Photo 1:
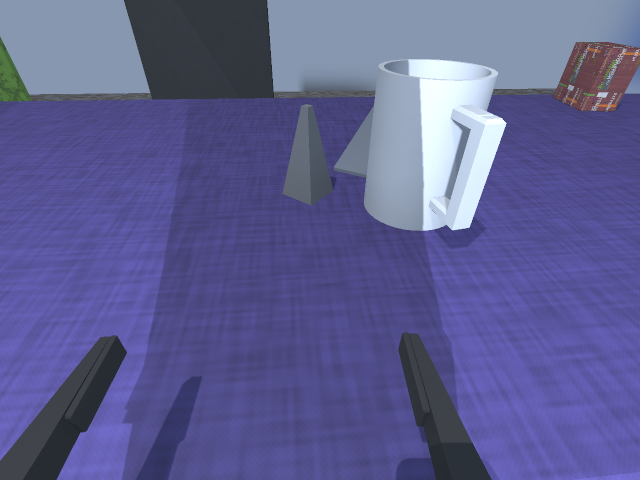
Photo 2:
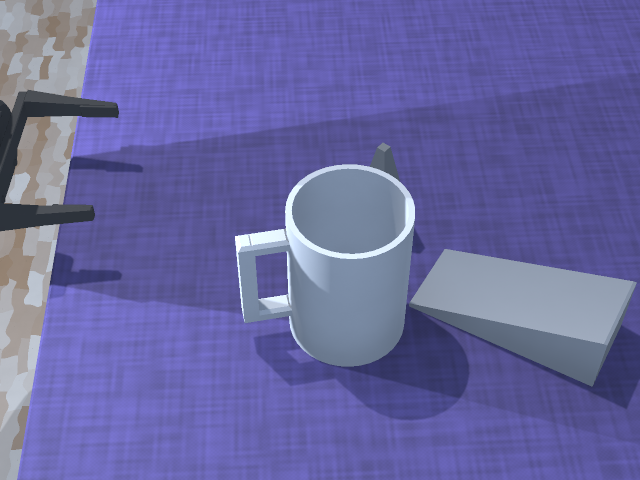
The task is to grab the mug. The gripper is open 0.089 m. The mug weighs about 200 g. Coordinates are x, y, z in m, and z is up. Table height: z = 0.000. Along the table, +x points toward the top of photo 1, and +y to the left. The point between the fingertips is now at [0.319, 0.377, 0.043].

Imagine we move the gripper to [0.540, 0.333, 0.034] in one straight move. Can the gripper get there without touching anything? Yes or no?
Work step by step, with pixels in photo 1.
Path of the gripper's tip: [262, 341] to [348, 133]
Height above the table: 0.043 m to 0.034 m
After 0.127 m, a finger hits the mug at [406, 174].
Answer: No

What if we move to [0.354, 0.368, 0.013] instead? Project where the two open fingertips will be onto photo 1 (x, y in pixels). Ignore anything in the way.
[202, 317] and [394, 316]

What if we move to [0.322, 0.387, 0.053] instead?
[82, 316] and [371, 313]
